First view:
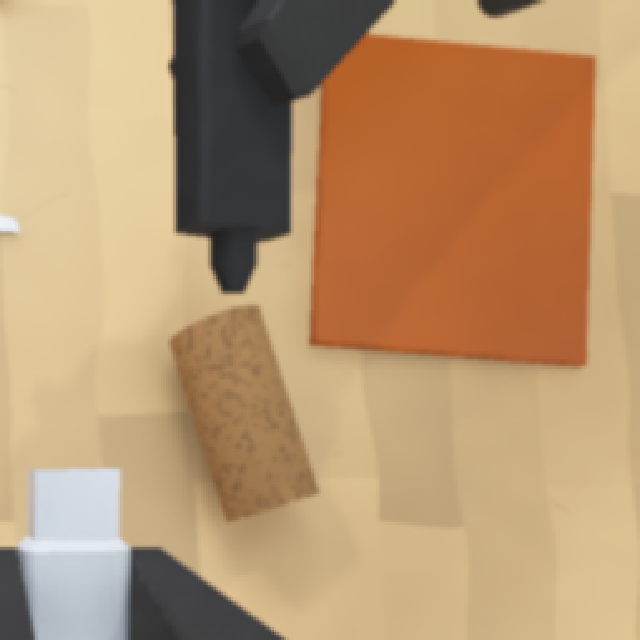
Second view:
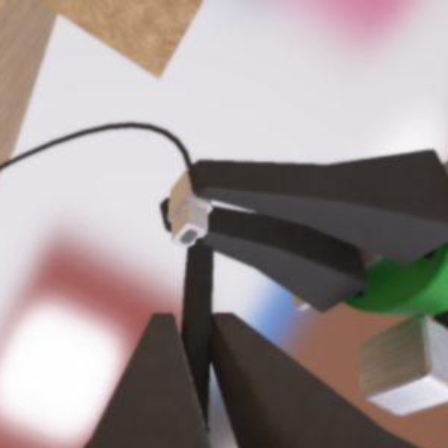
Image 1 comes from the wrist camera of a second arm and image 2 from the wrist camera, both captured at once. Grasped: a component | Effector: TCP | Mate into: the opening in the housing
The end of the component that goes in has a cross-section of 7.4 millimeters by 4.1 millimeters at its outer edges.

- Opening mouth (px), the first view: [72, 470]
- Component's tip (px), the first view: [233, 292]
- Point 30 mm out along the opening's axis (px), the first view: [74, 229]
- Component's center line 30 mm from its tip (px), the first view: [233, 61]
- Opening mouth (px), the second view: [188, 236]
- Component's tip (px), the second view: [199, 242]
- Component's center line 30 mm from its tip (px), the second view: [194, 345]
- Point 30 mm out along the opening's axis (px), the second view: [185, 314]
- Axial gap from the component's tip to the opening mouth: 24.3 mm
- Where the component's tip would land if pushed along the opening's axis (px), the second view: [201, 173]
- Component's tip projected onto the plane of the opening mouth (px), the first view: [227, 467]

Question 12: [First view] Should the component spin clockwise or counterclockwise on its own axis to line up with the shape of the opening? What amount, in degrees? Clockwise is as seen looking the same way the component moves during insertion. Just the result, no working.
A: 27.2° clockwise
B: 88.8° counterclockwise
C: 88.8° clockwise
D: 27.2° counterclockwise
A

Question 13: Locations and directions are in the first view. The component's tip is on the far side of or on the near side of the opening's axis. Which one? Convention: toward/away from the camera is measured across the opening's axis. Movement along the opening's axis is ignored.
Far side

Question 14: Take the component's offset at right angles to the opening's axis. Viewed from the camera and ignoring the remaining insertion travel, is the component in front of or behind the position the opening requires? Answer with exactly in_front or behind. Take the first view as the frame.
behind

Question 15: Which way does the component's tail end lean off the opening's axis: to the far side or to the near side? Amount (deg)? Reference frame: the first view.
Near side, 0.6°

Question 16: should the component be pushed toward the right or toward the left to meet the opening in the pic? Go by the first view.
toward the left

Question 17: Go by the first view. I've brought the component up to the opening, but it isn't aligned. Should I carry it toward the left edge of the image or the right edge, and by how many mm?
The left edge, 20.7 mm

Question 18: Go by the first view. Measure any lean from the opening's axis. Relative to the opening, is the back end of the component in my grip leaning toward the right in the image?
No

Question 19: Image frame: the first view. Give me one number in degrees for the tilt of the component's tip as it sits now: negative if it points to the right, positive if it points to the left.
-1.9°

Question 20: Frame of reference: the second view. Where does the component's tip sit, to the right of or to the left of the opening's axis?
Right

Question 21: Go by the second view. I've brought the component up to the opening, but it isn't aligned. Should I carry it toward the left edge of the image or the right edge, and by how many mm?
The left edge, 3.1 mm
